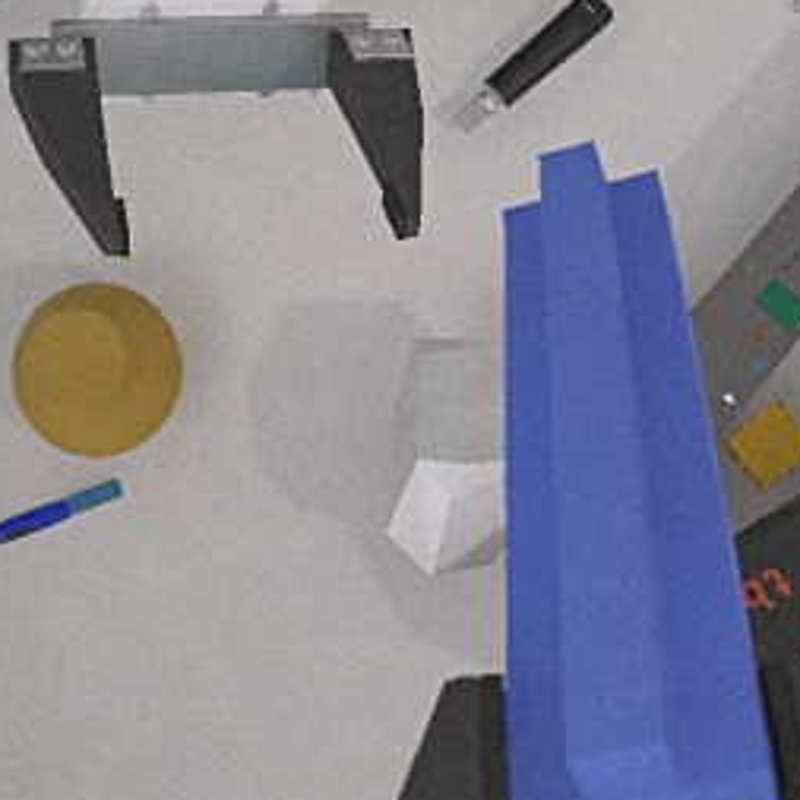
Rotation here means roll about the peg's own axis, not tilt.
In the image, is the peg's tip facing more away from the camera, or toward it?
Away
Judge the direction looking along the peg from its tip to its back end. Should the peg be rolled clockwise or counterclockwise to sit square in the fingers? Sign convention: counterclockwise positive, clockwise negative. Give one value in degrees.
17.2
